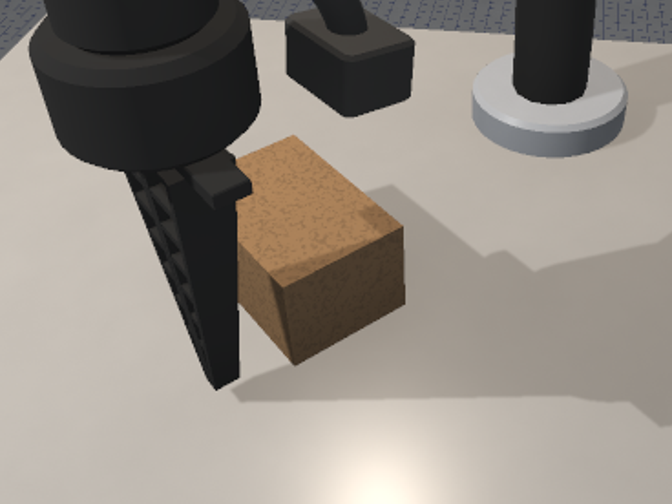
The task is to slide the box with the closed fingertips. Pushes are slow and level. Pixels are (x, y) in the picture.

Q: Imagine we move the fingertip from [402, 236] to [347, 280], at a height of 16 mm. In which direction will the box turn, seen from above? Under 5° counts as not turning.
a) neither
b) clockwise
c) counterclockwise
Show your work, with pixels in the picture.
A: In the picture, it goes mostly left.
The center of mass is at [294, 243]. Projected to the push's height, it's at [295, 255].
The push's line passes below the center of mass.
Pushing left, below the center of mass, turns it clockwise.
Answer: b
